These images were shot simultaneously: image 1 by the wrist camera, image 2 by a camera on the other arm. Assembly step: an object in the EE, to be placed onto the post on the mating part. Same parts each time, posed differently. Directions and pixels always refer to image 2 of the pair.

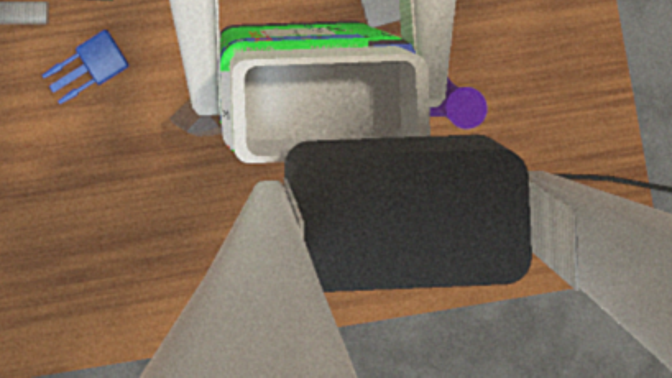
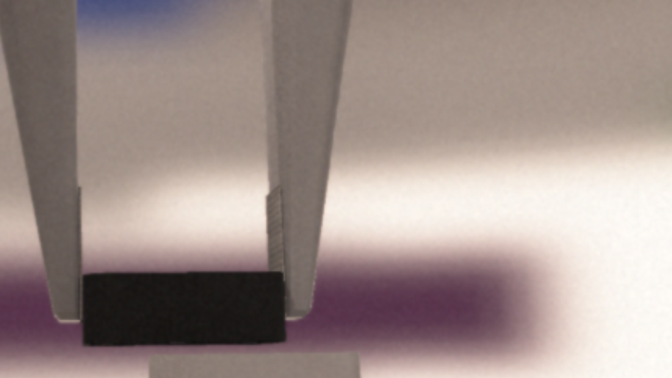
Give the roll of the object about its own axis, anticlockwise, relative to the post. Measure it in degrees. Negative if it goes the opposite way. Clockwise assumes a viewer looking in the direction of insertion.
0
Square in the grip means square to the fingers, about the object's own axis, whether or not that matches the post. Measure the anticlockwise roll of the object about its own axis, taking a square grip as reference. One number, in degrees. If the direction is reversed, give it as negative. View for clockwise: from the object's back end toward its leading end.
0
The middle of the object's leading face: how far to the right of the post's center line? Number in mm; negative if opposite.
-15.4
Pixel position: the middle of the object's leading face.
(180,344)

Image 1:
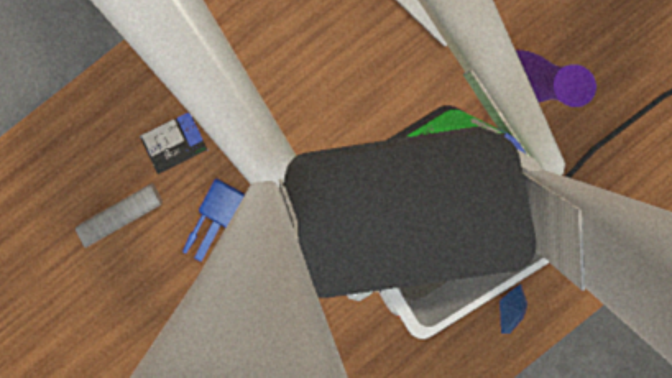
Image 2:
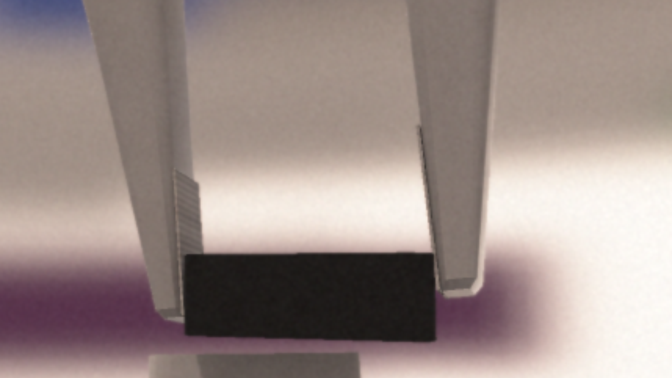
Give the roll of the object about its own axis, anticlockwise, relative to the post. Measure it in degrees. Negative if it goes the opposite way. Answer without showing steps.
-22
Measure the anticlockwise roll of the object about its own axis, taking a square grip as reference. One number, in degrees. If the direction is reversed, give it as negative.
7
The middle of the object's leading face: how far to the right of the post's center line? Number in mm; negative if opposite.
12.3
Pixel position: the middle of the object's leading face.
(309,337)

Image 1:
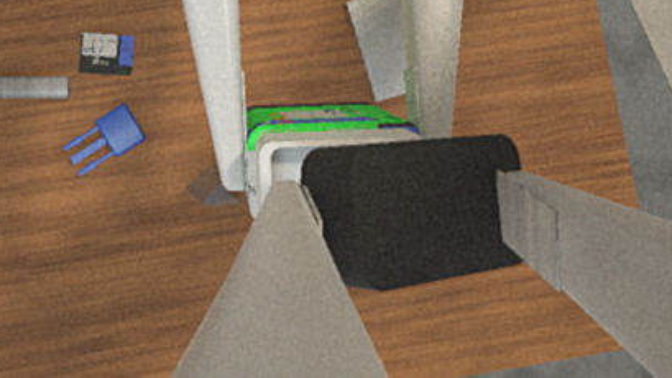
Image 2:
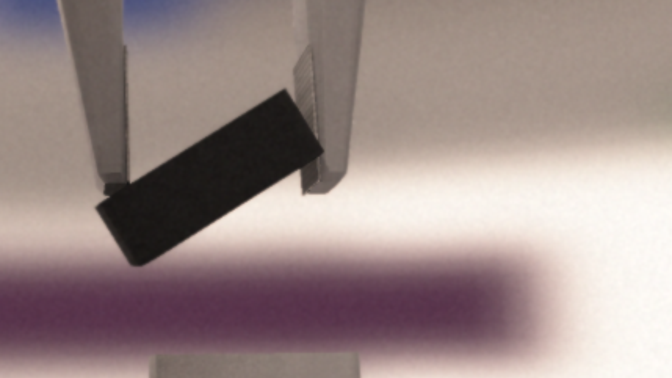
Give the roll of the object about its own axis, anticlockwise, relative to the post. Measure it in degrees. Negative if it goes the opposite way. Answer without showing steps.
0
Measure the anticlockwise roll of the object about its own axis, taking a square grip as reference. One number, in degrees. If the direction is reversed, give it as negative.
2
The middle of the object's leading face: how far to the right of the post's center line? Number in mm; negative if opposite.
-4.3
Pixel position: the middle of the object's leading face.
(224,211)

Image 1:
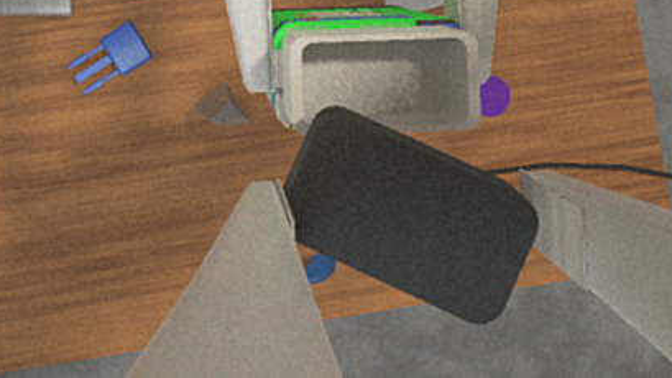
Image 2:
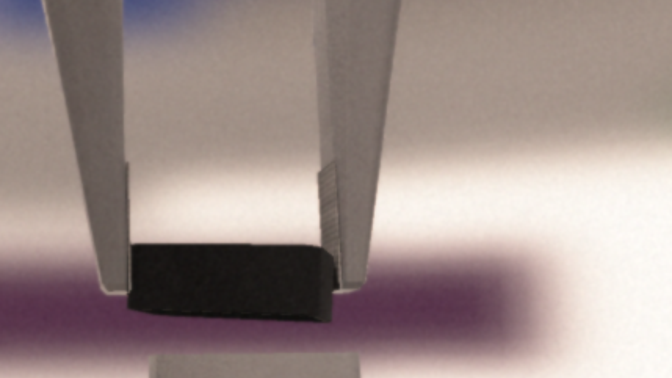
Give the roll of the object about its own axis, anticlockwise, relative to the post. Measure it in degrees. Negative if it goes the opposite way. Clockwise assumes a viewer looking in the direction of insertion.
-26
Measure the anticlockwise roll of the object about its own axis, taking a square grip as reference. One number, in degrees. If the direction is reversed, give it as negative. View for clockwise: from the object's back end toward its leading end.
-26
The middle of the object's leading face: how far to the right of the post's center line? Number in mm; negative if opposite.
-4.4
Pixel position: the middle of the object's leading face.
(228,315)

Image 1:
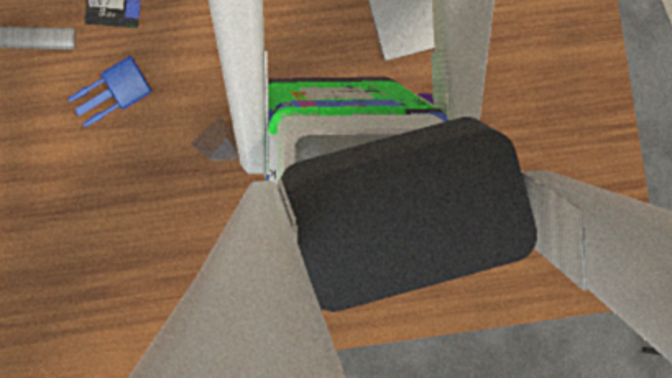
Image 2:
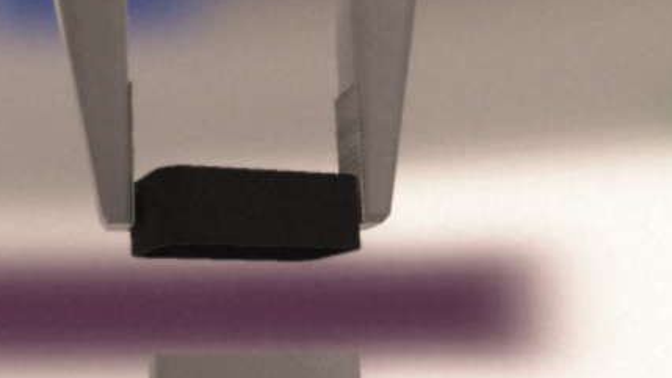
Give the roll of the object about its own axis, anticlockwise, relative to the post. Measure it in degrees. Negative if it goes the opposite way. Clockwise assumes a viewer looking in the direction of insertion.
14
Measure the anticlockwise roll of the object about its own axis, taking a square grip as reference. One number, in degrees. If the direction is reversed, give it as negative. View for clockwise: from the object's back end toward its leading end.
13
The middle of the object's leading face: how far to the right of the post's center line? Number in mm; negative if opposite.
-0.4
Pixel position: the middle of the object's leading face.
(243,253)

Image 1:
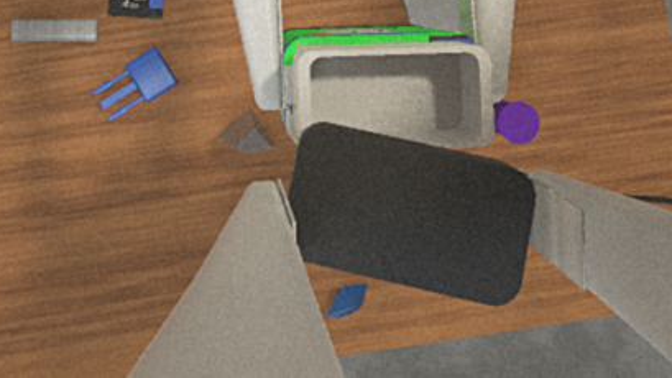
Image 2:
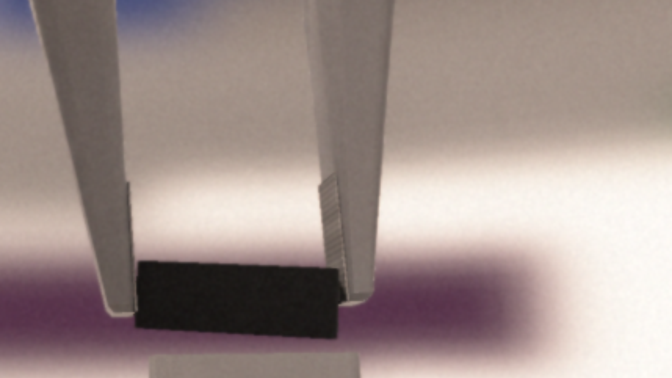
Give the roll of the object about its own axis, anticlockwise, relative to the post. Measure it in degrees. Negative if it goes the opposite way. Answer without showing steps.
-14
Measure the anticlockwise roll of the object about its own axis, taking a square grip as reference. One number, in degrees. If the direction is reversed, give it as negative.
-14
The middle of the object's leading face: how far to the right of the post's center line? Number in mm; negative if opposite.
-3.1
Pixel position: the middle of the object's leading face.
(235,333)
